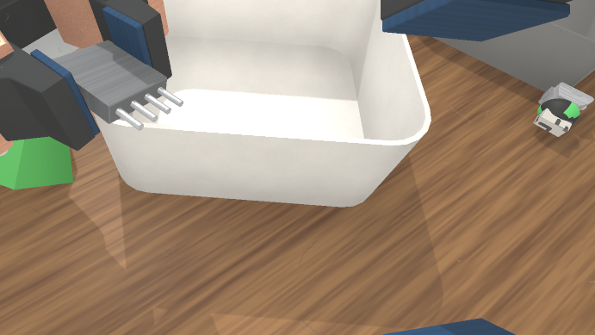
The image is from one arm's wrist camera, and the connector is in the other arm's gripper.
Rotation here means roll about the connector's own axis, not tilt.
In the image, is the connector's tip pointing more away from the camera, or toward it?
Toward
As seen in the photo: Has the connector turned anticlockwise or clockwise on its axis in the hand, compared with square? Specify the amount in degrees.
Clockwise, 16 deg
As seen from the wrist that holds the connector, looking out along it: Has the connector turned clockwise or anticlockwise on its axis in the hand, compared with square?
Anticlockwise
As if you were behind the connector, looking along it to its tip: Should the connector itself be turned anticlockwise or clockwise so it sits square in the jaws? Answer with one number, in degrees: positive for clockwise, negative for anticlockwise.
16
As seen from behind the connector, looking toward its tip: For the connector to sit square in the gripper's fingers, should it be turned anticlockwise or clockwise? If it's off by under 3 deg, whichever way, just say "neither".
Clockwise
